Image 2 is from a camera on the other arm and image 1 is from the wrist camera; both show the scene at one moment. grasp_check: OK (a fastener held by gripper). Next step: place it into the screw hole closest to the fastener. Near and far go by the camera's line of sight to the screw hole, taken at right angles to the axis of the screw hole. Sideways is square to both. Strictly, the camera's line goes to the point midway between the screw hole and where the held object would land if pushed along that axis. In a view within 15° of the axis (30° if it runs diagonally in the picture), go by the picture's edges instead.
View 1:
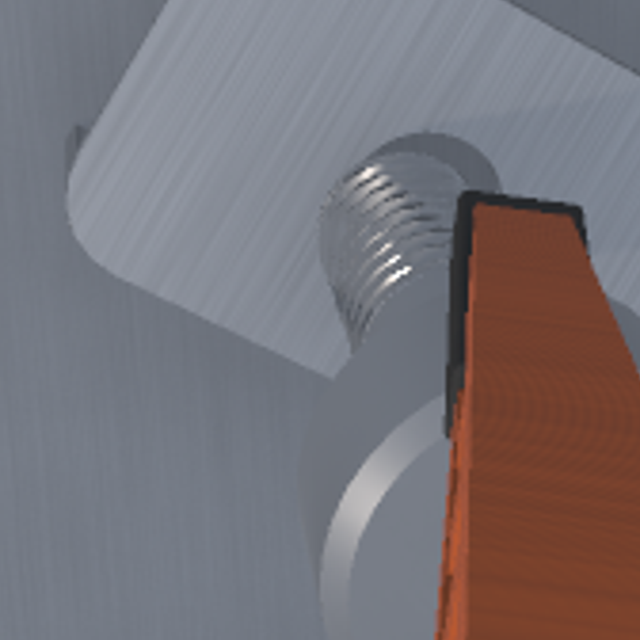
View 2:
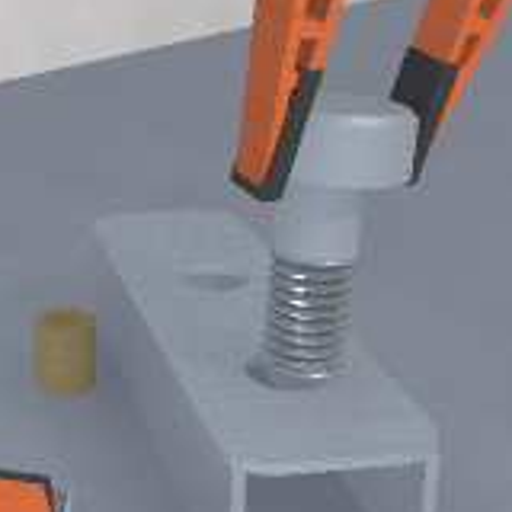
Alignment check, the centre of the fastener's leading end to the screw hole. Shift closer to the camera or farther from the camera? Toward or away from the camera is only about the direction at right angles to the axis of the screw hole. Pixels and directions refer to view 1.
Farther

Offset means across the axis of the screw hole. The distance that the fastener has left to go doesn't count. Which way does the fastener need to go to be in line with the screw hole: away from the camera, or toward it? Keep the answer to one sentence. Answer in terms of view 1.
It needs to go away from the camera.

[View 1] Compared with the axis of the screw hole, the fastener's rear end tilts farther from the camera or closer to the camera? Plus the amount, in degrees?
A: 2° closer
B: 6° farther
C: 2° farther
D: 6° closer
B

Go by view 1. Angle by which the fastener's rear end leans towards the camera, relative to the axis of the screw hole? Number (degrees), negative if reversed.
-6
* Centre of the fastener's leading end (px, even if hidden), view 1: [396, 223]
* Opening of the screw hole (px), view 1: [422, 213]
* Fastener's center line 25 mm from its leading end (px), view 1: [442, 330]
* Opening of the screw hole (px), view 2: [286, 371]
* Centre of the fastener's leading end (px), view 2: [300, 364]
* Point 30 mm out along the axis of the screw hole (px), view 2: [292, 258]
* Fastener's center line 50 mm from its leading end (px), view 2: [324, 165]
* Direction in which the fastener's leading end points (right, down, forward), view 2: [-0.05, 0.97, 0.22]
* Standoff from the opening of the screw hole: 3.4 mm
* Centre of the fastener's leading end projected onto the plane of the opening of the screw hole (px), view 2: [299, 377]
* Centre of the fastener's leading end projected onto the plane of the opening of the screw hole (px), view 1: [391, 213]

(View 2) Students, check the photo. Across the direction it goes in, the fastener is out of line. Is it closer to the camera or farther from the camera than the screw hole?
Closer

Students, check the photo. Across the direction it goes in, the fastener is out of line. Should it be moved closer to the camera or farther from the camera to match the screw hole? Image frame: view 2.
Farther
